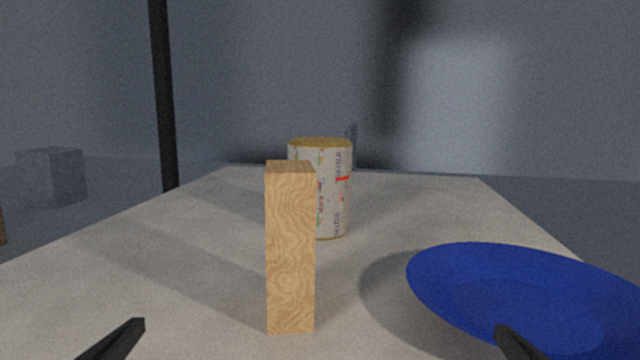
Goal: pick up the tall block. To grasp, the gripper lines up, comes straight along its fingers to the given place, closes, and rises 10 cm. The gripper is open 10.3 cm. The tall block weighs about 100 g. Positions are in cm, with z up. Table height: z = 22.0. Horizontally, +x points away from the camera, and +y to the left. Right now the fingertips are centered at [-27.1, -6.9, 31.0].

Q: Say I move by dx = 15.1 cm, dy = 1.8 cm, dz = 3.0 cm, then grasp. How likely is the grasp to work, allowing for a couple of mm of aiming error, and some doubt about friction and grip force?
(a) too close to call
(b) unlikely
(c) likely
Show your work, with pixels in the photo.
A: Open fingertips: [218, 151] and [368, 154]
Their height above the table: 11.9 cm
Way in: clear.
Between the pads: nothing. They close 0.6 cm to the side of it.
Answer: b
